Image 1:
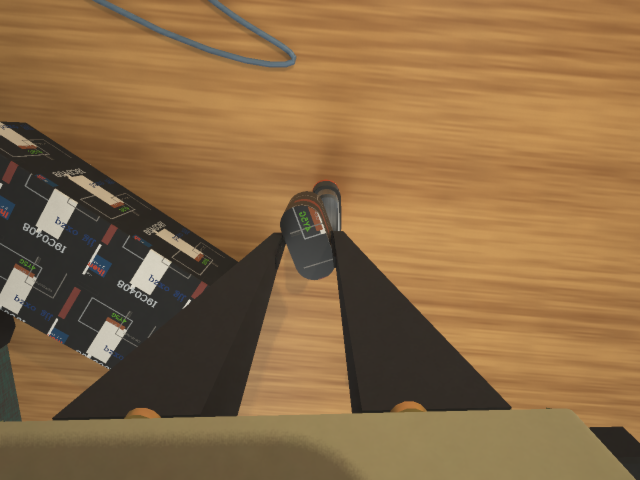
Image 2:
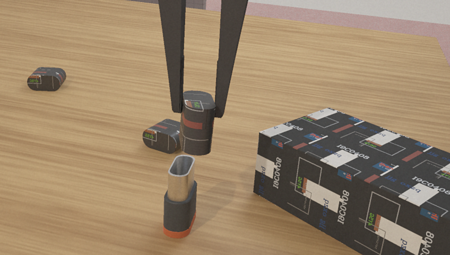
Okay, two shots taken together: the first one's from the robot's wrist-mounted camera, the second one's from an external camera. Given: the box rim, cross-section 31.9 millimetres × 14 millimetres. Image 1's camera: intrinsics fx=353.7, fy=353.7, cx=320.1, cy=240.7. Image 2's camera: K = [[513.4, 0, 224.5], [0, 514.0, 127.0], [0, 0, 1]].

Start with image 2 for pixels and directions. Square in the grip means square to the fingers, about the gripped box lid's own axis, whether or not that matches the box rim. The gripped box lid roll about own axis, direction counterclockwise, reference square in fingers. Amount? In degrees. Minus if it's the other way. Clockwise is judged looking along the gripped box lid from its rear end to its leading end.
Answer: 18
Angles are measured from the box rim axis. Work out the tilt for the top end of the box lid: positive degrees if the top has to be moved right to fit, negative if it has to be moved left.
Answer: -3°
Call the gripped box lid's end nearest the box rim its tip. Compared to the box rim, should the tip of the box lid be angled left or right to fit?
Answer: Right.
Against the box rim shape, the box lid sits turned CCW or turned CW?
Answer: CCW
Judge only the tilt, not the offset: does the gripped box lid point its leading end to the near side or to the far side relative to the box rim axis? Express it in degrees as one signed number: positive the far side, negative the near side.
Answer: -2
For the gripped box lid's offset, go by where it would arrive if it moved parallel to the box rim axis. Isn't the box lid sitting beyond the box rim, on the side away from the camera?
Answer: No
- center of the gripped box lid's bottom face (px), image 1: (312, 224)
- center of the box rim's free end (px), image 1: (327, 220)
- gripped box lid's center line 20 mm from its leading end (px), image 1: (309, 236)
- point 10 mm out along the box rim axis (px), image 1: (327, 224)
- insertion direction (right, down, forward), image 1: [0.00, -0.29, 0.96]
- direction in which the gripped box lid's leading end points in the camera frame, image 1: [0.04, -0.34, 0.94]
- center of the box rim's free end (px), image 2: (181, 165)
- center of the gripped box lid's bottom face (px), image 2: (194, 143)
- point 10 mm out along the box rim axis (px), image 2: (182, 152)
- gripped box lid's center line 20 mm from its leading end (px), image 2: (197, 115)
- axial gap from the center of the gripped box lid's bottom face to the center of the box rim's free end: 18.6 mm
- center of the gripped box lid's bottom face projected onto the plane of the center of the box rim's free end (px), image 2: (193, 168)
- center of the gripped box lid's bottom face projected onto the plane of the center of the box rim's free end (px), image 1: (312, 216)
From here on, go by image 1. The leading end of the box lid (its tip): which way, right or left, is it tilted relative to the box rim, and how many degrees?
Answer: Right, 2°
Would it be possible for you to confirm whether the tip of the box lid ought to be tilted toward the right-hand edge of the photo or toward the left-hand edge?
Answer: It ought to be tilted toward the left-hand edge.
